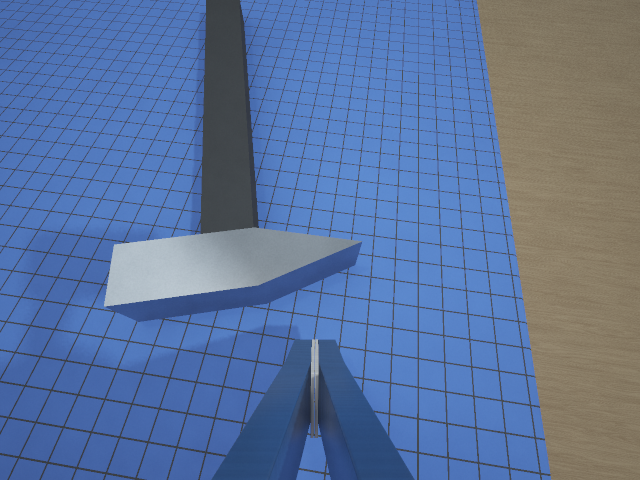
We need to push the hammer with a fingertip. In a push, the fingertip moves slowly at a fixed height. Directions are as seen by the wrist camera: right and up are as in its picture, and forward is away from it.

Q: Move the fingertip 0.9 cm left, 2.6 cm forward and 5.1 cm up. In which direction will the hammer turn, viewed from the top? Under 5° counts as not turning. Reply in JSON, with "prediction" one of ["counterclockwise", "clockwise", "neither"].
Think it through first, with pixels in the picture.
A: The push goes from (314, 366) to (297, 239).
In the picture, it goes mostly up.
The center of mass is at (224, 244). Projected to the push's height, it's at (220, 237).
The push's line passes right of the center of mass.
Pushing up, right of the center of mass, turns it counterclockwise.
Answer: {"prediction": "counterclockwise"}

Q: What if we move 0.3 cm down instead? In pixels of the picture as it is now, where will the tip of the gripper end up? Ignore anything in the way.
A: (314, 374)

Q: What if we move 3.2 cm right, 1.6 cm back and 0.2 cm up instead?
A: (404, 380)

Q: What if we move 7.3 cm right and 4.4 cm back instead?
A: (592, 435)
